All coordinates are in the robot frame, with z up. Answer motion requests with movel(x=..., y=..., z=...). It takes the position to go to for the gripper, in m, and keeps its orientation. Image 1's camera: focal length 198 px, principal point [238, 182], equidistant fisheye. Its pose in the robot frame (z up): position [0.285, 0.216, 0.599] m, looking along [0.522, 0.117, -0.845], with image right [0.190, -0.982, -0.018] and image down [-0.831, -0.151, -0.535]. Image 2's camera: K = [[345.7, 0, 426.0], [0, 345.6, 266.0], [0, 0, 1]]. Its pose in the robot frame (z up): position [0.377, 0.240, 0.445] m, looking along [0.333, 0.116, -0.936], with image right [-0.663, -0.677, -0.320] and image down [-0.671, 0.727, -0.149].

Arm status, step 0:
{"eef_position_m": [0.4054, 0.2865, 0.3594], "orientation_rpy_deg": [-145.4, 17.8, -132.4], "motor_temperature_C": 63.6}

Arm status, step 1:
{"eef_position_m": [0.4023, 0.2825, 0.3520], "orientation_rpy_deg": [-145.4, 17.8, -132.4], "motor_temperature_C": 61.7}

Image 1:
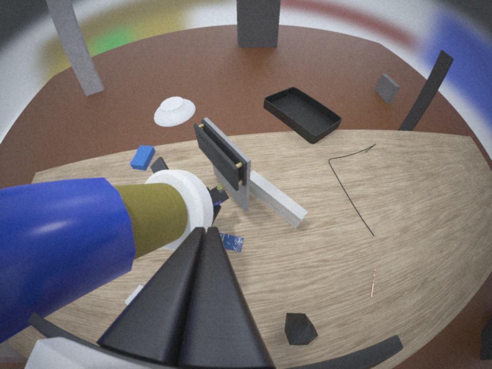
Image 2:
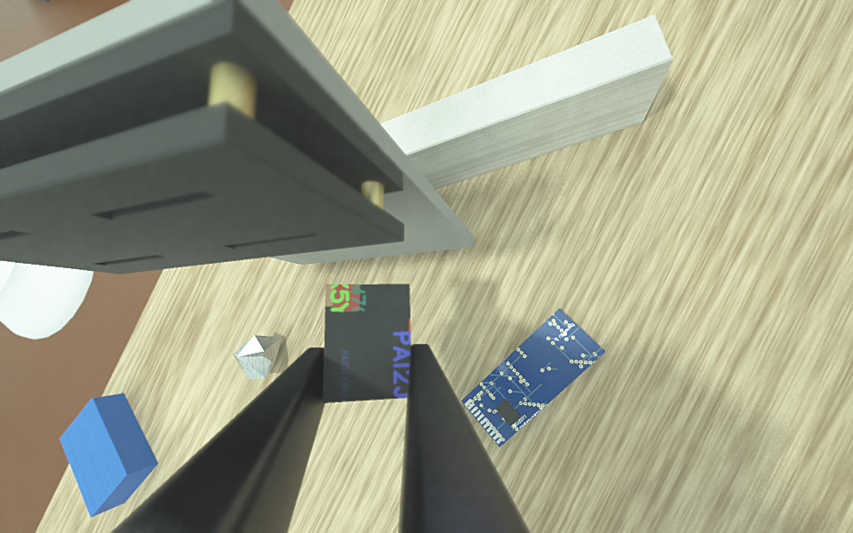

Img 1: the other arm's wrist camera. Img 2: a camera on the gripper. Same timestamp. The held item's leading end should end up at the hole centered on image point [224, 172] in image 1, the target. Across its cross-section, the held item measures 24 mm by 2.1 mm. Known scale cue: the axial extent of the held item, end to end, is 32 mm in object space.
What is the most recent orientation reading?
[-145.4, 17.8, -132.4]
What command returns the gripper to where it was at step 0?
movel(x=0.4054, y=0.2865, z=0.3594)
